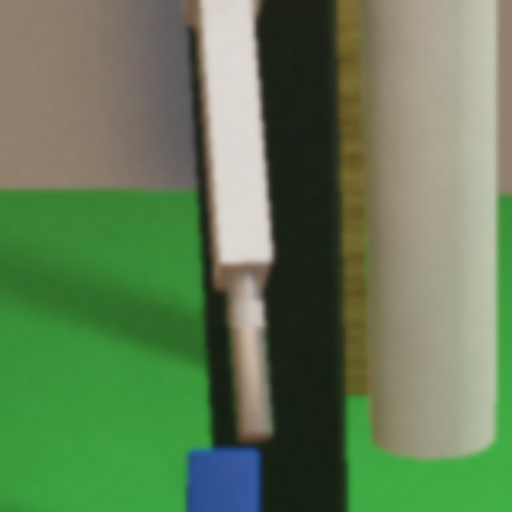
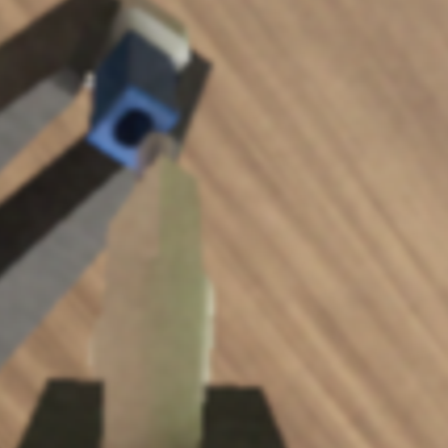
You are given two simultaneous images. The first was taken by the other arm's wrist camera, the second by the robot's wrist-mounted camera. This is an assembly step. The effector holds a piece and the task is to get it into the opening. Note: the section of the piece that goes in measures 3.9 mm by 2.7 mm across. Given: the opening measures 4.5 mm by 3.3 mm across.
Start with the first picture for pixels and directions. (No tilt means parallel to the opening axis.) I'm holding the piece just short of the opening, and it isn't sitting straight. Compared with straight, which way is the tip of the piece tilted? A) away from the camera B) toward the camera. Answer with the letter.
B
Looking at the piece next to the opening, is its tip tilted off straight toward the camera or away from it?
Its tip is tilted off toward the camera.
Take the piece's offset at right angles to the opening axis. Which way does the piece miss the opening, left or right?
right
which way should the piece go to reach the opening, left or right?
left
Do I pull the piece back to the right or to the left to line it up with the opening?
left
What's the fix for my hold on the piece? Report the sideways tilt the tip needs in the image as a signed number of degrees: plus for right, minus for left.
-4°
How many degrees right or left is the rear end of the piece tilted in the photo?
4° left.
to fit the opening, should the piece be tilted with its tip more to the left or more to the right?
left
